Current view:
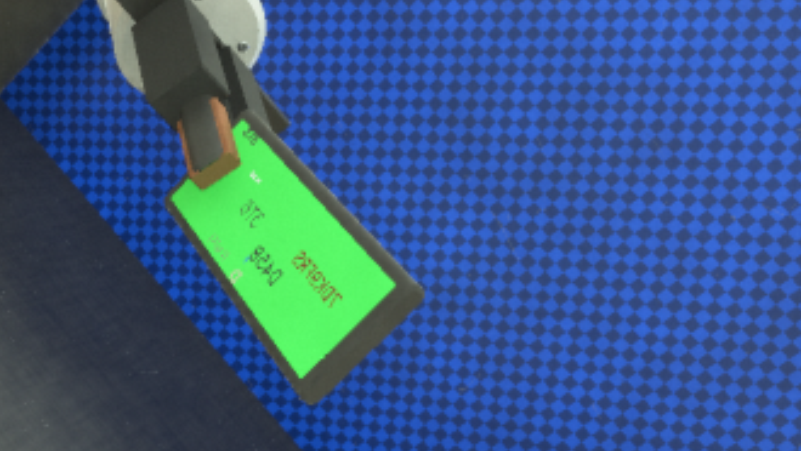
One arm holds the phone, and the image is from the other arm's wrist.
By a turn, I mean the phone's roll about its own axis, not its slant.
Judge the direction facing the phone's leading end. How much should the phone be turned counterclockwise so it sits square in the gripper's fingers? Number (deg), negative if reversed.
-7

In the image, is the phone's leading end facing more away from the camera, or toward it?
Toward

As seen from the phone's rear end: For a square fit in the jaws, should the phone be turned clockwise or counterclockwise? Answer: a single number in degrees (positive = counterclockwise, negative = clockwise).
+7

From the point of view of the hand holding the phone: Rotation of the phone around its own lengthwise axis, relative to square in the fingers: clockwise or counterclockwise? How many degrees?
Clockwise, 7°
